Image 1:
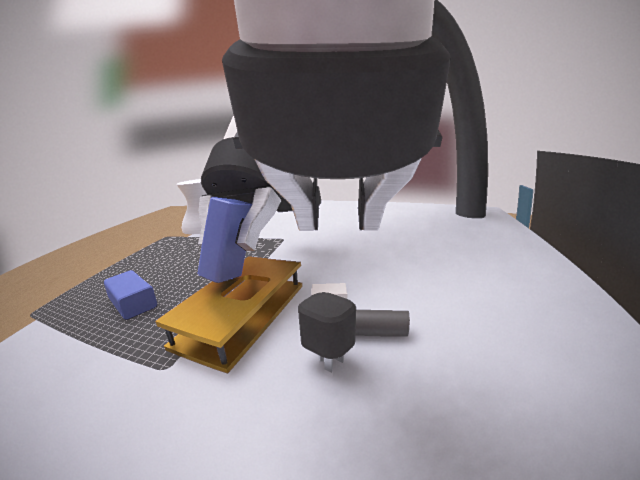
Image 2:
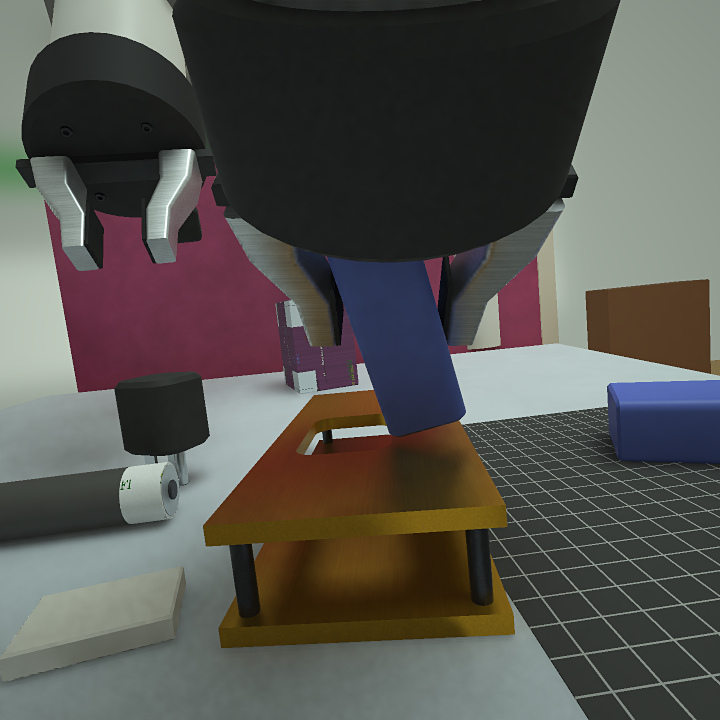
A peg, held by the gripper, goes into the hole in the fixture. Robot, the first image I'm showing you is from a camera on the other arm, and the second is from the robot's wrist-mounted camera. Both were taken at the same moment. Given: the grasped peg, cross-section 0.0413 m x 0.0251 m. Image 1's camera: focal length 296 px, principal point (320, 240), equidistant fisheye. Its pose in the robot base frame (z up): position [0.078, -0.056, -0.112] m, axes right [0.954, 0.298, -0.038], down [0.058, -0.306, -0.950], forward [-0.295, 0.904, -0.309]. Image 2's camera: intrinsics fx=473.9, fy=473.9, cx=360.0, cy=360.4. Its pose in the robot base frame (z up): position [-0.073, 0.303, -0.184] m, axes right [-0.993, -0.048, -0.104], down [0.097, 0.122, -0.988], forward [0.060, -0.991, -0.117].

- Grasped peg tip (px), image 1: (220, 275)
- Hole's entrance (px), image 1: (246, 286)
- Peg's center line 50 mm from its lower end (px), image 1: (229, 222)
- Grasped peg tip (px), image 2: (422, 401)
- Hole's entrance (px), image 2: (348, 431)
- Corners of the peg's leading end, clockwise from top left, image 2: (388, 387), (445, 370), (465, 419), (393, 439)
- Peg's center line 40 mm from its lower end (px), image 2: (388, 293)
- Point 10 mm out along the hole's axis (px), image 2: (345, 403)
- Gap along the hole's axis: 8 mm
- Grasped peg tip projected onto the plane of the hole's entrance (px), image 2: (424, 423)
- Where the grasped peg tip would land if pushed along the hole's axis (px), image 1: (221, 283)

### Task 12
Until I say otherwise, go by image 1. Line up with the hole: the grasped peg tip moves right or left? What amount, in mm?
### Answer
Right, 22 mm

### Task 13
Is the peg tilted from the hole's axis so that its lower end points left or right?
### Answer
Left

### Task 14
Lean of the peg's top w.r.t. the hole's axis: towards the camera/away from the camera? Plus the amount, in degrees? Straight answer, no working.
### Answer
Away, 4.3°

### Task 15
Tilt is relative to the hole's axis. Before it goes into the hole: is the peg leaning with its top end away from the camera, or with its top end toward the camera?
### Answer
away

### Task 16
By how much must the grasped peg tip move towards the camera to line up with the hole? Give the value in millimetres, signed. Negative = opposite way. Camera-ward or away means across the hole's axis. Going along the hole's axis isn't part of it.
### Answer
15

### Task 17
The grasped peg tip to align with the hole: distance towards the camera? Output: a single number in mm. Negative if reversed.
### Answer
15
